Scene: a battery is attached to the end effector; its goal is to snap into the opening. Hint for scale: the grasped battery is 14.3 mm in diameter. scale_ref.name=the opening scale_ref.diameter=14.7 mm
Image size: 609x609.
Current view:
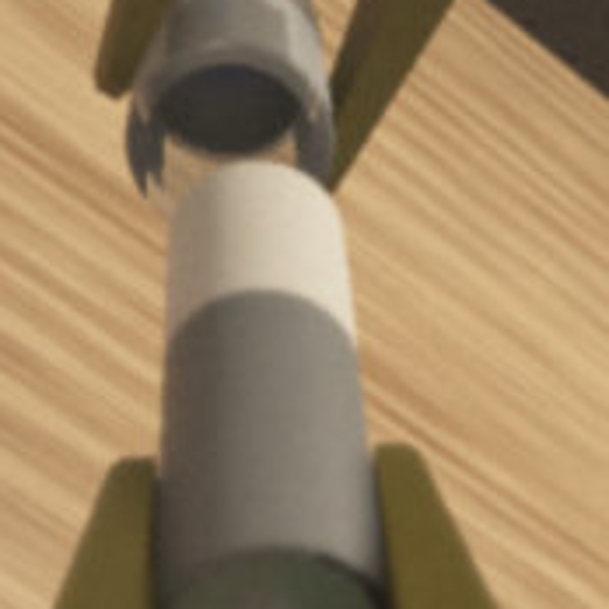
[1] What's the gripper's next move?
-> Swing the battery's back end 3 deg closer to the camera, pivoting on its leading end. Shift the battery 0.0019 m left and 0.0020 m closer to the camera. Then push it straight in.
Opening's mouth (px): (229, 146)
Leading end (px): (255, 241)
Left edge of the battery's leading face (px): (167, 243)
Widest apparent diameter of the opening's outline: 169 px
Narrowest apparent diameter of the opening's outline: 161 px
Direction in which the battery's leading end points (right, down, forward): [-0.04, -0.64, 0.77]
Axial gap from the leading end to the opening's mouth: 0.0152 m
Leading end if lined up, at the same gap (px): (230, 218)
